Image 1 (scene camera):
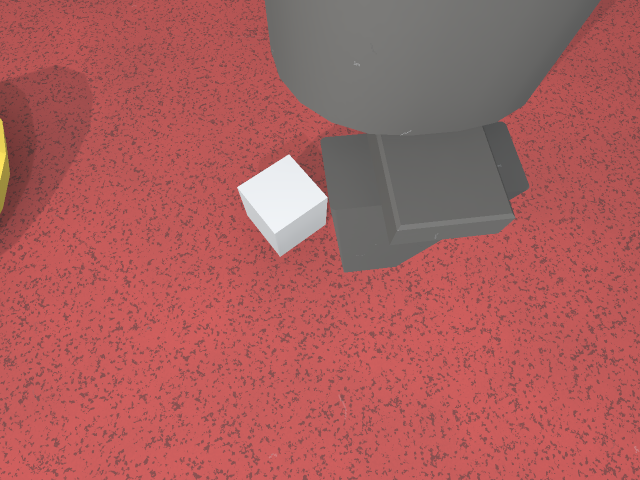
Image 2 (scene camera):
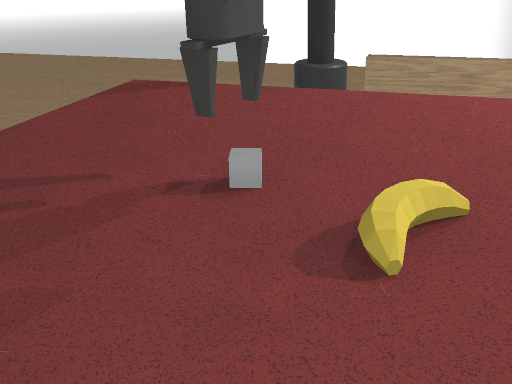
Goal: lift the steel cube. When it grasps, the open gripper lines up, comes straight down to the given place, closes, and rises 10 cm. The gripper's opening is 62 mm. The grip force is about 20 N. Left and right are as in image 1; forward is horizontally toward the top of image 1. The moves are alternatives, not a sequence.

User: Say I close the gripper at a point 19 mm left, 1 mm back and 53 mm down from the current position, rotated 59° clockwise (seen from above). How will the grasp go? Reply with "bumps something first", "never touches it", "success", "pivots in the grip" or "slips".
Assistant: success

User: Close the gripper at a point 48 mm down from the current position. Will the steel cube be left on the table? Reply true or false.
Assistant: true

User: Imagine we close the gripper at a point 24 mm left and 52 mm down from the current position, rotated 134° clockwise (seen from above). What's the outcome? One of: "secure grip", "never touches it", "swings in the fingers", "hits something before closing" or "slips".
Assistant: secure grip

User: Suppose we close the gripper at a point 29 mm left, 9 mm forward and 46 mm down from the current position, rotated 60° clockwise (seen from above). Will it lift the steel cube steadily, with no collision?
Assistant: Yes.

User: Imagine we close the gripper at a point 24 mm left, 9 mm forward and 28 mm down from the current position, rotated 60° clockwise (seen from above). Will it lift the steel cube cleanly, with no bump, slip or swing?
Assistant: No

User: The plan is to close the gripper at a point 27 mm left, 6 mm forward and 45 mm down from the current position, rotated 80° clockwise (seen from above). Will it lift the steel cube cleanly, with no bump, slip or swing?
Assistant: Yes

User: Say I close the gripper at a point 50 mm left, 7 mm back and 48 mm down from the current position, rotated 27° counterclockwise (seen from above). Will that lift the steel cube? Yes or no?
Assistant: No

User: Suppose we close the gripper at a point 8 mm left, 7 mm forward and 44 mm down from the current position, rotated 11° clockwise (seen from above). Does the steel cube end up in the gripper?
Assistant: No

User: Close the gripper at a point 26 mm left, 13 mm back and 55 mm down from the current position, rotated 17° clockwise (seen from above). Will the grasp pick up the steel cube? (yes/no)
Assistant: no

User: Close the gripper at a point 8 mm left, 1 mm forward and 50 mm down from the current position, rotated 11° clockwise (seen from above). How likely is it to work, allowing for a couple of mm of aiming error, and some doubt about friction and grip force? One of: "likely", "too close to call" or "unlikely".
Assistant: unlikely

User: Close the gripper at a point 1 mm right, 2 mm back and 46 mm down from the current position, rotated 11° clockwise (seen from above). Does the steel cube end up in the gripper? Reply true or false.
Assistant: false
